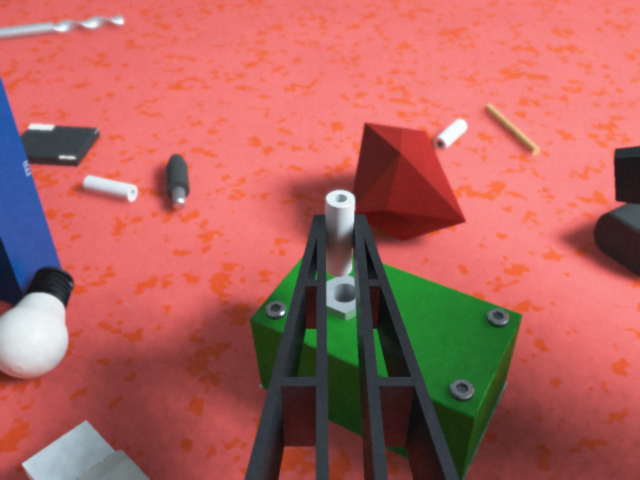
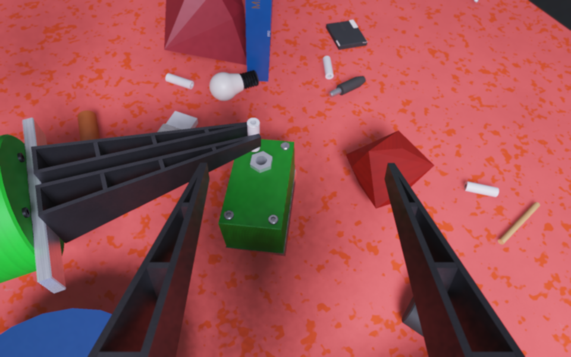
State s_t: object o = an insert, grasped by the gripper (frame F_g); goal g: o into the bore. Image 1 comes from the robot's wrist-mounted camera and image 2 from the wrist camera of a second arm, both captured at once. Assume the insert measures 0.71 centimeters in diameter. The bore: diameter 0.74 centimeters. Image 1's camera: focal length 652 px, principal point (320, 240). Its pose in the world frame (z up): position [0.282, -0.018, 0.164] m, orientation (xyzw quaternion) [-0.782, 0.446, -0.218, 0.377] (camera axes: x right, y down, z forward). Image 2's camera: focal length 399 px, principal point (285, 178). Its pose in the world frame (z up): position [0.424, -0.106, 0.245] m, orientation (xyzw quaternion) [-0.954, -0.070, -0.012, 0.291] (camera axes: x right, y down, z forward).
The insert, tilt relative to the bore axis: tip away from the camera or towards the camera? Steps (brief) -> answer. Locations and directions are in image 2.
Tip at (254, 147)
20 mm back along its center line: (253, 125)
If it were straight, that would be at (250, 125)
The difference has a component of 0.7 px towards the camera
At about 1.3 px/mm, that's 0.7 / 1.3 = 0.5 mm
Its rear end leans asin(0.5 / 20) = 1° that way, so its tip points away from the camera
So: Away
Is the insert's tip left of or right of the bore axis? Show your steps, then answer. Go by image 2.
Tip at (254, 147), bore at (261, 160)
Gap along the axis ≈ 13.2 mm
Pushed straight in, it lands at (256, 160)
Its miss has a component of 5.0 px left
Scale that way ≈ 1.56 px/mm
Offset = 5.0 / 1.56 = 3.2 mm
So: Left
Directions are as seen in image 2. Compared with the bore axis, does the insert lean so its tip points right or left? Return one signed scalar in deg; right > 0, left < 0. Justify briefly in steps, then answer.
Tip at (254, 147)
20 mm back along its center line: (253, 125)
If it were straight, that would be at (250, 125)
The difference has a component of 2.5 px right
At about 1.75 px/mm, that's 2.5 / 1.75 = 1.4 mm
Its rear end leans asin(1.4 / 20) = 4° that way, so its tip points left
So: -4
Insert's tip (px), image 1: (338, 267)
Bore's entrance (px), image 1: (344, 292)
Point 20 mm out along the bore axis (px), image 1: (343, 241)
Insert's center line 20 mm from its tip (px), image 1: (339, 207)
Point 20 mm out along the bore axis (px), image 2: (258, 140)
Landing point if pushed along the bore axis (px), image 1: (339, 300)
